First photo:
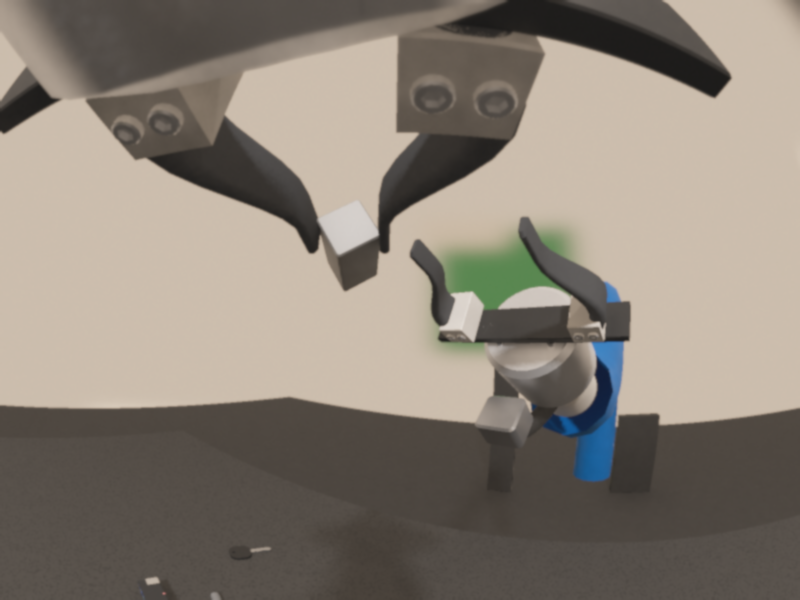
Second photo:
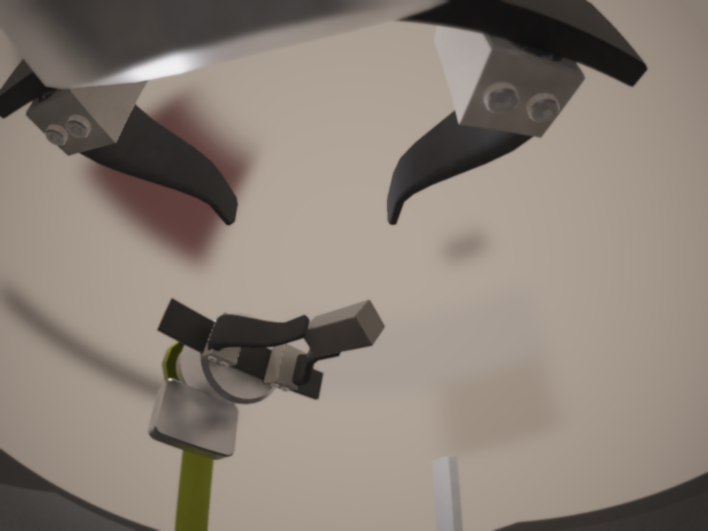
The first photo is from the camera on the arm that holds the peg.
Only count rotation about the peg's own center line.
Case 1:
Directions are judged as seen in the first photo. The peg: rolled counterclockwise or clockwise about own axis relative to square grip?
counterclockwise
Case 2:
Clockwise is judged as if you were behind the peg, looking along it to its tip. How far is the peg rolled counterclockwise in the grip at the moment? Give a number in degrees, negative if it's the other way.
31
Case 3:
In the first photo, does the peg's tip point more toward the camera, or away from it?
away
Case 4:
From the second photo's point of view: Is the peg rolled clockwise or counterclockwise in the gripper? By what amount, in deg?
31° clockwise
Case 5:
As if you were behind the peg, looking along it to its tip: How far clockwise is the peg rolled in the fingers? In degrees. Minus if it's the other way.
-31
